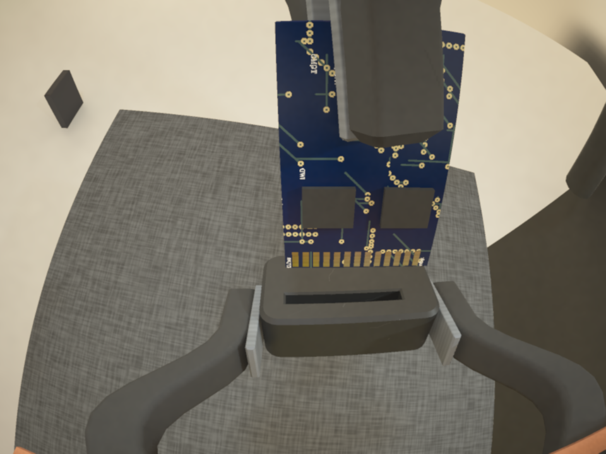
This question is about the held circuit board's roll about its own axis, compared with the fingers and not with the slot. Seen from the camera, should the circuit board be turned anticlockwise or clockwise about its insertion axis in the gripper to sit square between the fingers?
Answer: Anticlockwise

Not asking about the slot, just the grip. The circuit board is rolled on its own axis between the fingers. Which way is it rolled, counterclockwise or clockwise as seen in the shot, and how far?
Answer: Clockwise, 21.0°

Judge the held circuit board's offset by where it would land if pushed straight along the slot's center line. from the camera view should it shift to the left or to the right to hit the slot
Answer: to the left

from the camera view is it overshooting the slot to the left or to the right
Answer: to the right

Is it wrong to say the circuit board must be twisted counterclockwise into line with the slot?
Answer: No

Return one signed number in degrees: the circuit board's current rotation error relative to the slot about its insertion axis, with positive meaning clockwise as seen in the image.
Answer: 1.9

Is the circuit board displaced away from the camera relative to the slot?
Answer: No

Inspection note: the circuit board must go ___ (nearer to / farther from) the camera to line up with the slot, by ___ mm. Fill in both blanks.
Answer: Farther from, 8 mm

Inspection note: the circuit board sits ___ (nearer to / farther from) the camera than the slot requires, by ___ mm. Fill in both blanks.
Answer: Nearer to, 8 mm

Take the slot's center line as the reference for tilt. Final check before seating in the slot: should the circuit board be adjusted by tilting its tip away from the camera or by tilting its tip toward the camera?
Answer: It should be adjusted by tilting its tip 3.0° away from the camera.
